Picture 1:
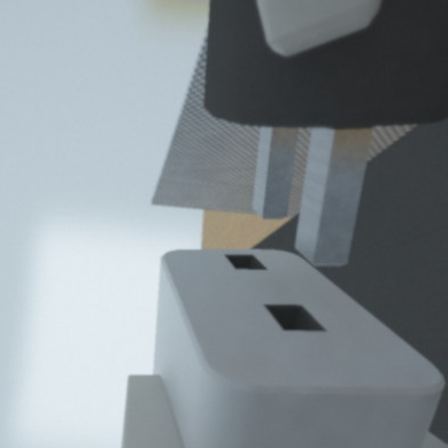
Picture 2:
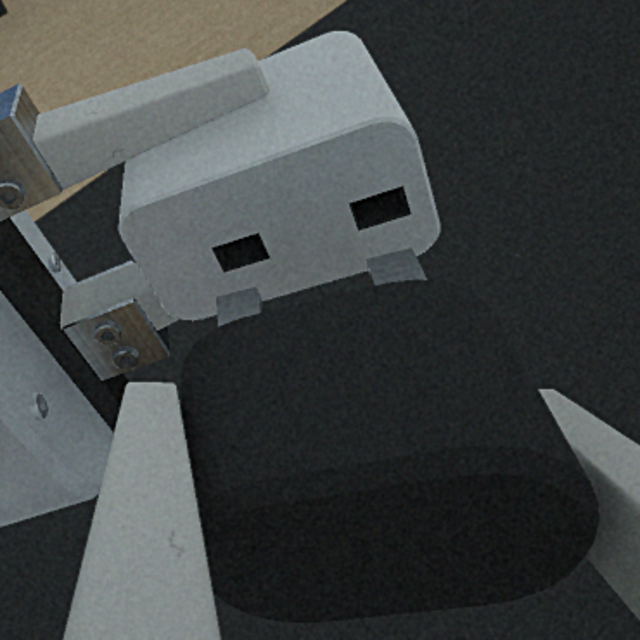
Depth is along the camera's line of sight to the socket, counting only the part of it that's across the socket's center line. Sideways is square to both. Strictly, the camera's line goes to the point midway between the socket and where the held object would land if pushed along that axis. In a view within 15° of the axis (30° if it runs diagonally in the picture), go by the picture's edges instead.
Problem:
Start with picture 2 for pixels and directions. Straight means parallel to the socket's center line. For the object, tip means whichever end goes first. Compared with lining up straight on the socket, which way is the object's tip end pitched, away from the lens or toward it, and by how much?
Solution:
Away from the lens, 2.2°
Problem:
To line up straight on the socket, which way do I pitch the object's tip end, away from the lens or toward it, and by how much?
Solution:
Toward the lens, 2.2°
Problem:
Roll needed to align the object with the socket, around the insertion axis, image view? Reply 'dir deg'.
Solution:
ccw 3.4
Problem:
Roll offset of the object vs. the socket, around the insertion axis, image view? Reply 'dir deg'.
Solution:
cw 3.4
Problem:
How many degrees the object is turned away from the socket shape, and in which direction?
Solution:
3.4° clockwise
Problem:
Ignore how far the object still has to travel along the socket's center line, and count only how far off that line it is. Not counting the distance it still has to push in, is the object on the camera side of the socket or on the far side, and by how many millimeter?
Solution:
On the far side, 1.9 mm.
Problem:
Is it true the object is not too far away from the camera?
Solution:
No
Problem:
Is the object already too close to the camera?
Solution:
No
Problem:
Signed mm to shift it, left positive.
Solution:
-1.2 mm
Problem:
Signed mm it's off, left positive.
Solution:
1.2 mm
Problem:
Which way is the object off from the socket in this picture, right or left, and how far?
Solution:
Left, 1.2 mm
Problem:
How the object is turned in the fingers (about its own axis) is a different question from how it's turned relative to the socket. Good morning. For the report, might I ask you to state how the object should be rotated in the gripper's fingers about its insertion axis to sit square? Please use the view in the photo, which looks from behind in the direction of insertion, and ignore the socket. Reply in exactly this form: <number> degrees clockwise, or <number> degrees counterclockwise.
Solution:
23.4 degrees clockwise
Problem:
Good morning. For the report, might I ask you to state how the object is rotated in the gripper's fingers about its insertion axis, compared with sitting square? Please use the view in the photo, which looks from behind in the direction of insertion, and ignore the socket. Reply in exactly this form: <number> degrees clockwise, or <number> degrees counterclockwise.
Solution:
23.4 degrees counterclockwise
